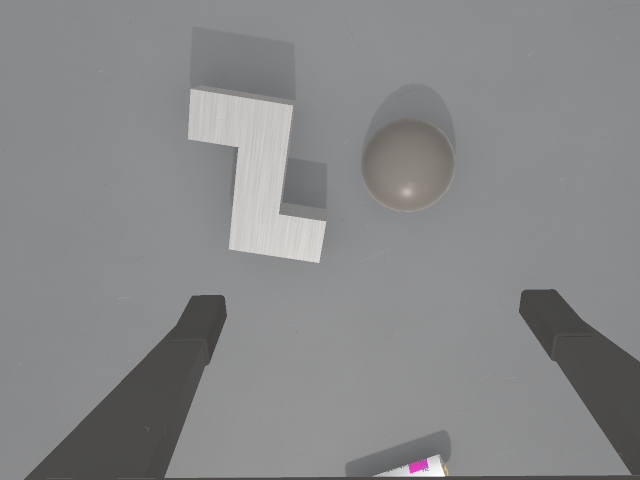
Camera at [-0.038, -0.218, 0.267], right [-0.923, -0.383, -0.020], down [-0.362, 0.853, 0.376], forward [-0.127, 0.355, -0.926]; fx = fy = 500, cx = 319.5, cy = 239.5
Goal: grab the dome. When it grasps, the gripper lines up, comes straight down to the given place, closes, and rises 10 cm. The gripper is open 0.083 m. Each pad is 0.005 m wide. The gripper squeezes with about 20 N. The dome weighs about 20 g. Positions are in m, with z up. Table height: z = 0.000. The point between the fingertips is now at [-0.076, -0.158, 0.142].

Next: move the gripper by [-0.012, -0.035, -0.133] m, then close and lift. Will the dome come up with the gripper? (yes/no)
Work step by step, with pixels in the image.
Open fingertips: [320, 130] and [484, 126]
Their height above the table: 0.009 m
Way in: clear.
The fingers overlap it by 0.007 m from their tips.
They only catch its edge, so the first finger pushes it aside.
Answer: no

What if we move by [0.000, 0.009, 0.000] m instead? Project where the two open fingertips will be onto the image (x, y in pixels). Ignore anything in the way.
[216, 331] and [502, 327]

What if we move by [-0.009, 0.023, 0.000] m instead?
[229, 376] and [504, 373]

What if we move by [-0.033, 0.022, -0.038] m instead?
[308, 334] and [529, 330]

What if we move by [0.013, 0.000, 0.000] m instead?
[182, 290] and [478, 285]

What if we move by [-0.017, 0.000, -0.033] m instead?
[289, 275] and [528, 271]

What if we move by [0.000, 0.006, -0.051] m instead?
[247, 252] and [464, 247]
